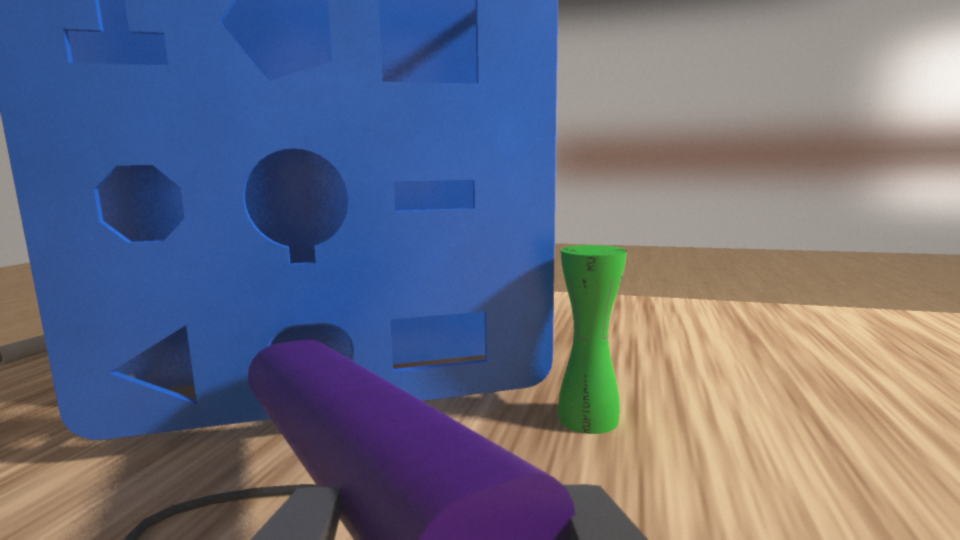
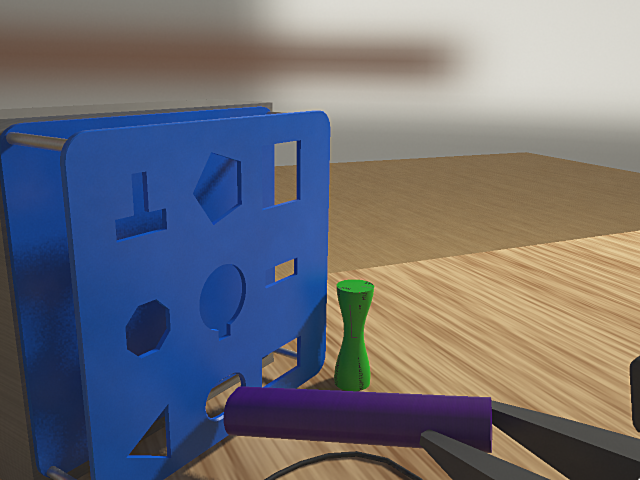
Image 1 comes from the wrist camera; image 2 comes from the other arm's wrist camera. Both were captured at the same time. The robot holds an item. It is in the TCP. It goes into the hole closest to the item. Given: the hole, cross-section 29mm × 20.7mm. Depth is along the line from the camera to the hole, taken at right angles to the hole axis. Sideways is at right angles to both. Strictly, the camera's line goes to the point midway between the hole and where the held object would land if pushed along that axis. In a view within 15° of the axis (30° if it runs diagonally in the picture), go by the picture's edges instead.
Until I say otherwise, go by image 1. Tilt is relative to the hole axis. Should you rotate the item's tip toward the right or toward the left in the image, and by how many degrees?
Toward the right, 15°
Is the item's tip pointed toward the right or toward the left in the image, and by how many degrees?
Toward the left, 15°
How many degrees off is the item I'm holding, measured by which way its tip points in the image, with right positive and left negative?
-15°
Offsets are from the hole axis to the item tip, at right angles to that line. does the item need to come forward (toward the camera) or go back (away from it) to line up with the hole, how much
forward, 3.0 mm
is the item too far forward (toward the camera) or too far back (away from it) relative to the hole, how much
too far back, 3.0 mm
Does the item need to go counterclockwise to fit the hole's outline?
Yes
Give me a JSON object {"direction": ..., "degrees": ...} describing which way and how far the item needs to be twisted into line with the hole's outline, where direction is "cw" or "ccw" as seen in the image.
{"direction": "ccw", "degrees": 2}
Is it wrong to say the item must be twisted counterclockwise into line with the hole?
No
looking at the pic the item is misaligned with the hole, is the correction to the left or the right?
to the right
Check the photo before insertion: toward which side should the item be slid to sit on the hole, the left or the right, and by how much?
The right, 4.6 mm
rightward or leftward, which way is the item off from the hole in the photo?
leftward
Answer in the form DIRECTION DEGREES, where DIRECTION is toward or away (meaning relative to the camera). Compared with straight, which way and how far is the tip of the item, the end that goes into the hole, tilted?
away 12
